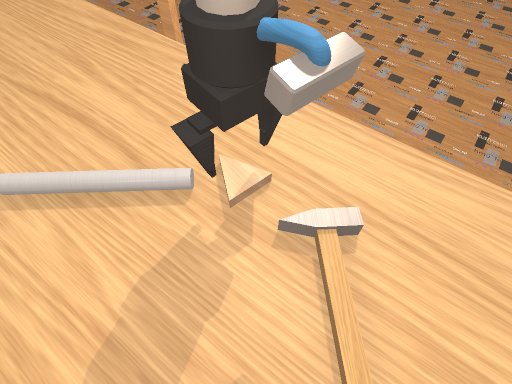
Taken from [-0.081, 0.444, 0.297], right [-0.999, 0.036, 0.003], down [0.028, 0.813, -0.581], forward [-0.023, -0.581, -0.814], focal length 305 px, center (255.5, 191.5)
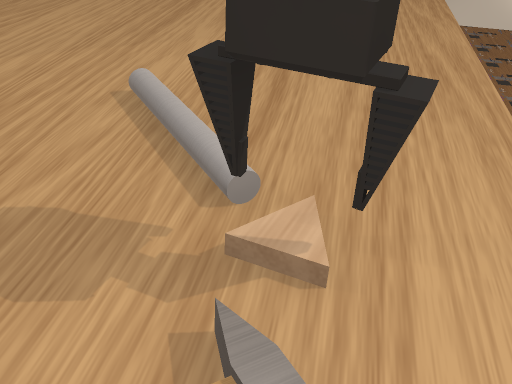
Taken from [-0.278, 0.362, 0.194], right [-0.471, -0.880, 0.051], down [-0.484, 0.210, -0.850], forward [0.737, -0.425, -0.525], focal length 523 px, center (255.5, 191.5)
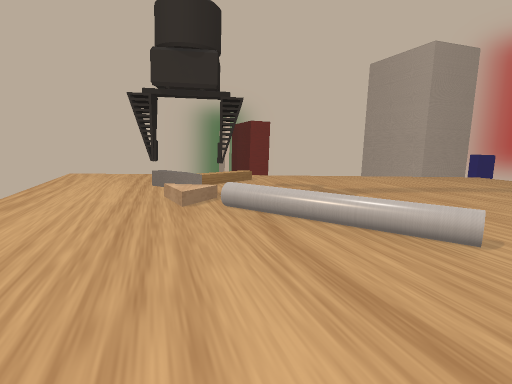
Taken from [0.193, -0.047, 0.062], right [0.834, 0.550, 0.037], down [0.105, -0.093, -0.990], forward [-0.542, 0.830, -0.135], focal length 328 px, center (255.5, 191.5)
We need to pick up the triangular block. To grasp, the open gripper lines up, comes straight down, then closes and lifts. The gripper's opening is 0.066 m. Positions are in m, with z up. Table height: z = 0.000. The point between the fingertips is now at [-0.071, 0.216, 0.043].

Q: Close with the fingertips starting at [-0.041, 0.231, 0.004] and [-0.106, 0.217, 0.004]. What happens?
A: A finger hits the triangular block on the way in.
